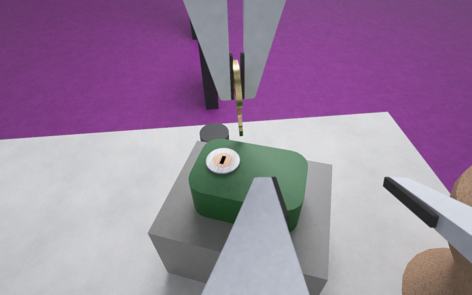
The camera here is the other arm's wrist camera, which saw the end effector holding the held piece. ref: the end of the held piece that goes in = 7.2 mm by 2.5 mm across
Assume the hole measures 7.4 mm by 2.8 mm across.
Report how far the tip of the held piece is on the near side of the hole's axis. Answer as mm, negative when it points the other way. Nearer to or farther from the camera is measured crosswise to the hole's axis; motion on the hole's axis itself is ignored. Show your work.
Lower end at (241, 135), hole at (222, 159)
Gap along the axis ≈ 1.4 mm
Pushed straight in, it lands at (241, 136)
Its miss has a component of 22.2 px to the far side
Scale that way ≈ 1.04 px/mm
Offset = 22.2 / 1.04 = 21.3 mm
=> -21.3
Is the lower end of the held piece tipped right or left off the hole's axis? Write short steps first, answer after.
Lower end at (241, 135)
50 mm back along its center line: (235, 66)
If it were straight, that would be at (240, 72)
The difference has a component of 4.4 px left
At about 1.68 px/mm, that's 4.4 / 1.68 = 2.6 mm
Its back end leans asin(2.6 / 50) = 3° that way, so its lower end points right
=> right
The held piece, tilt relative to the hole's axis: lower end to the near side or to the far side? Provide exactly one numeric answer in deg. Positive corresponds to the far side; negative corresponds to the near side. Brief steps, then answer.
If it were straight, the held piece would be seen about 47° from end-on
It's seen about 57° from end-on
Its back end leans 57 - 47 = 10° to the far side, so its lower end points to the near side
=> -10
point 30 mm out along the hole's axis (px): (219, 125)
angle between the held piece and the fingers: 10°
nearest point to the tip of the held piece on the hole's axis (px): (222, 158)
